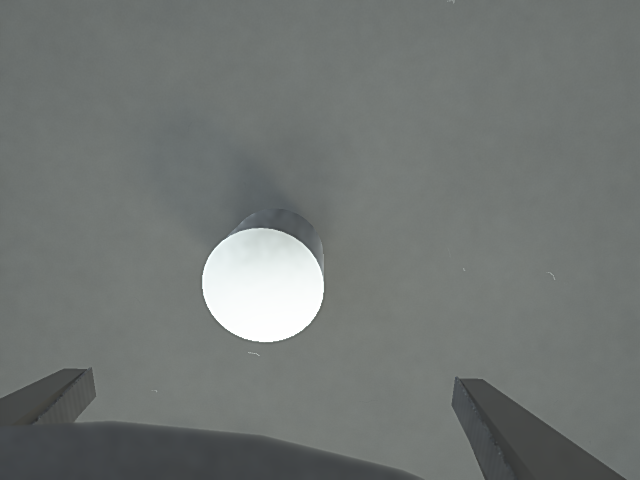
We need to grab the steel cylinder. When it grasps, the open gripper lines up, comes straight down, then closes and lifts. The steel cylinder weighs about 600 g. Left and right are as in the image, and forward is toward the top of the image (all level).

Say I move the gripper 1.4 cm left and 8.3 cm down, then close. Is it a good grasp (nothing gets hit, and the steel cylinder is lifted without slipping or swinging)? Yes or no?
Yes

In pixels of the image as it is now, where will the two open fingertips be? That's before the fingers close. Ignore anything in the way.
[173, 266] and [360, 271]

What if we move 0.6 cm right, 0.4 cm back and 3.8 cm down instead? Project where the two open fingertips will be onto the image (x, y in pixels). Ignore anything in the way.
[179, 322] and [429, 329]

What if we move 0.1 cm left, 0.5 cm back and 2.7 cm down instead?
[145, 340] and [418, 347]

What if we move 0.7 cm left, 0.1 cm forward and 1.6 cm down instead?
[101, 342] and [407, 350]
